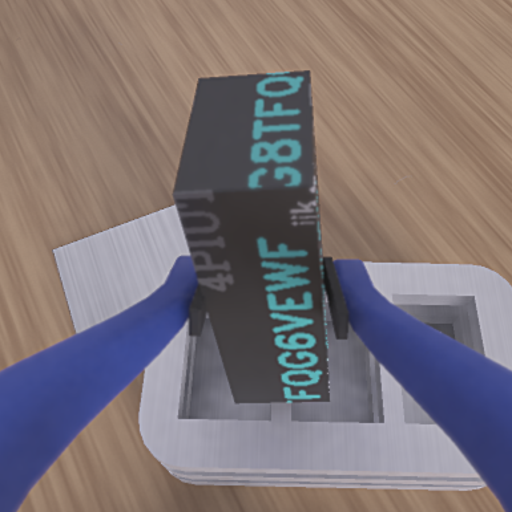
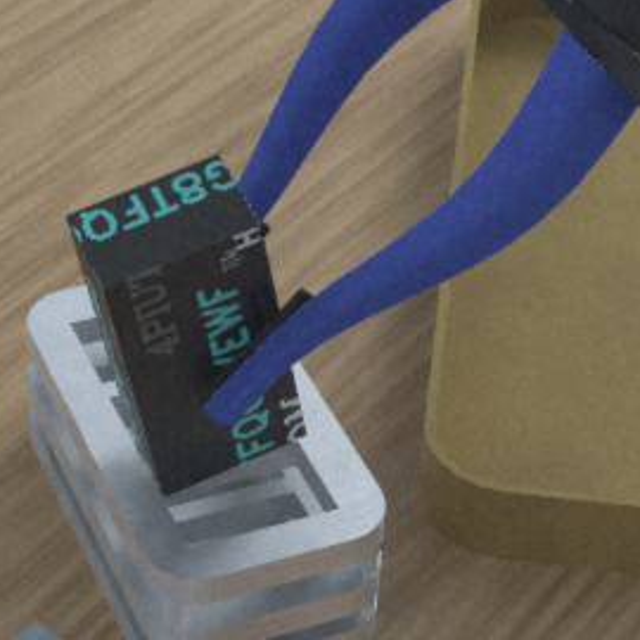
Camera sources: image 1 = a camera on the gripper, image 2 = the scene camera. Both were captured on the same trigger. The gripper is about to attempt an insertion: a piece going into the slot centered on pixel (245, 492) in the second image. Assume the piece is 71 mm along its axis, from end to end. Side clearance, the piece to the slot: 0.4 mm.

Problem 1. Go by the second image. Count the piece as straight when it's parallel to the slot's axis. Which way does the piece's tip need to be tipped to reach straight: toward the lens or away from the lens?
Toward the lens, by 12°.
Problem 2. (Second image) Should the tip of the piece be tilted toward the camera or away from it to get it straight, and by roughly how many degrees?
Toward the camera, 12°
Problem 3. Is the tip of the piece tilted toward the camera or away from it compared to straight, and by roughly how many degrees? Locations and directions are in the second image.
Away from the camera, 12°
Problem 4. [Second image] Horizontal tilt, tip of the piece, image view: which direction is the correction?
Left
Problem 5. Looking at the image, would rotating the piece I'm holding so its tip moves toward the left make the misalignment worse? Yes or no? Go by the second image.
No
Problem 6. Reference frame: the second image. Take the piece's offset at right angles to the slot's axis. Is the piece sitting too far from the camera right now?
Yes
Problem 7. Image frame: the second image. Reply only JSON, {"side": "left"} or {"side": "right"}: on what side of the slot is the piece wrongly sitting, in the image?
{"side": "left"}
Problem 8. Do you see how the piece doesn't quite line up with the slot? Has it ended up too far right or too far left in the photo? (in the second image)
It's ended up too far left.
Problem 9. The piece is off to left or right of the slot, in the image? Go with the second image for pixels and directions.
Left
